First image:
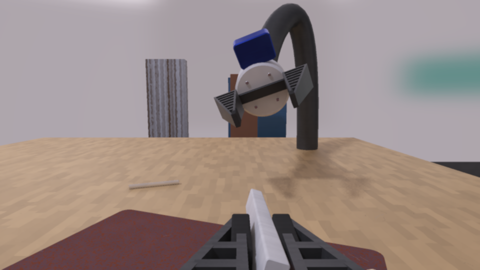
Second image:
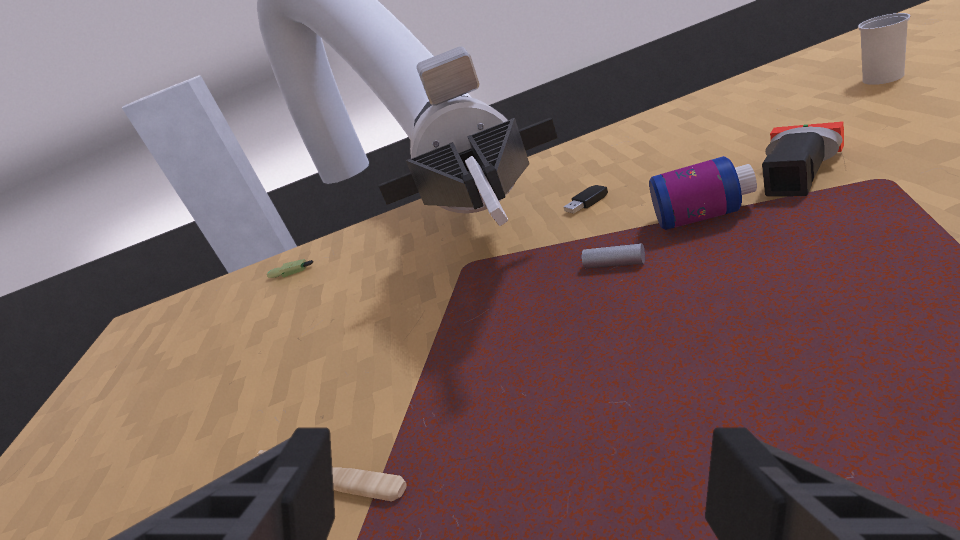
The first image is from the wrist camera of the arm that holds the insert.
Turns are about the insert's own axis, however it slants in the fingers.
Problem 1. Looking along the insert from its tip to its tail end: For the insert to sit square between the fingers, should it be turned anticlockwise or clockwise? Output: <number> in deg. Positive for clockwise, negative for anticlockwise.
16

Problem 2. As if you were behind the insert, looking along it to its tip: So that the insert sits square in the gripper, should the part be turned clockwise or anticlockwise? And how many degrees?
16° anticlockwise

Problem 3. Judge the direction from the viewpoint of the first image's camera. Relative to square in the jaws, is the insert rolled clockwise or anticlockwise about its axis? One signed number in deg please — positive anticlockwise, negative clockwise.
-16

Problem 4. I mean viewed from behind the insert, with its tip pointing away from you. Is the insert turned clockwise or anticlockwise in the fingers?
Clockwise

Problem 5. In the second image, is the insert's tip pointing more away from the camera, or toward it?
Toward
